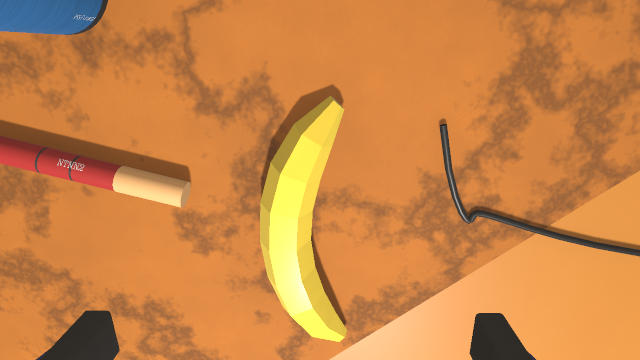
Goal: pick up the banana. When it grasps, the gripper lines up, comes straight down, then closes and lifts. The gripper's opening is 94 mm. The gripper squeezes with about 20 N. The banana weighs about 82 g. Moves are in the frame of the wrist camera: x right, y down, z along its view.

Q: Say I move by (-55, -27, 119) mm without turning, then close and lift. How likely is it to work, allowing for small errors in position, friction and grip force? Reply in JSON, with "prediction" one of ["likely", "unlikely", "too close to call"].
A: {"prediction": "unlikely"}

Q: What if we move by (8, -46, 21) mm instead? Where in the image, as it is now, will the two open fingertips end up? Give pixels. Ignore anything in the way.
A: (177, 161) and (471, 160)

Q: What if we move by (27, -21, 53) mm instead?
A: (253, 227) and (484, 227)
